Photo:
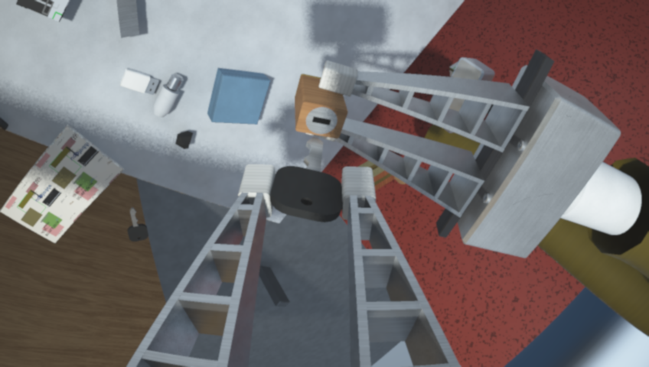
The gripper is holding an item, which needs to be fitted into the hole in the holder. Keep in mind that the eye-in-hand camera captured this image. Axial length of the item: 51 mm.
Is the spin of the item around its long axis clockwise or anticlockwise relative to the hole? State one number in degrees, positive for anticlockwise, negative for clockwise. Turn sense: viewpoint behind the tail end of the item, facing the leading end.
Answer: 2

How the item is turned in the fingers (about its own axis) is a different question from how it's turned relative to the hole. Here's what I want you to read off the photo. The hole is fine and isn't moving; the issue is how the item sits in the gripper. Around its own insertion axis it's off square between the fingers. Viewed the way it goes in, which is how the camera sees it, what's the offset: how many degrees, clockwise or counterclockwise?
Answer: 13 degrees clockwise

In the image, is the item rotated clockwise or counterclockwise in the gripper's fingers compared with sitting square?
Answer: clockwise

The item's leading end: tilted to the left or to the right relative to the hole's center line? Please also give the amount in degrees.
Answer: 7 deg right

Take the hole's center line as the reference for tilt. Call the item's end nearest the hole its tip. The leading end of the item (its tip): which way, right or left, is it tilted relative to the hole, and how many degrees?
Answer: Right, 7°

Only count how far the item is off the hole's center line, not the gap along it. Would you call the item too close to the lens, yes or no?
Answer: No

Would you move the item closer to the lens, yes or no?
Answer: Yes

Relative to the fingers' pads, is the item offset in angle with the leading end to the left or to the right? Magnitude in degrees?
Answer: 2 deg right

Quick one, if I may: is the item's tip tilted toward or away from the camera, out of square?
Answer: Away
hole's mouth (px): (321, 120)
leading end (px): (315, 139)
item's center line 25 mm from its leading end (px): (310, 170)
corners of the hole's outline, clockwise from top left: (313, 116), (331, 119), (329, 125), (312, 121)
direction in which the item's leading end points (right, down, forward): [0.04, -0.56, 0.83]
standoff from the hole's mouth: 0.3 mm
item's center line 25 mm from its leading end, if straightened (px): (319, 176)
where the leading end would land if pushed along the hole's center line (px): (314, 139)
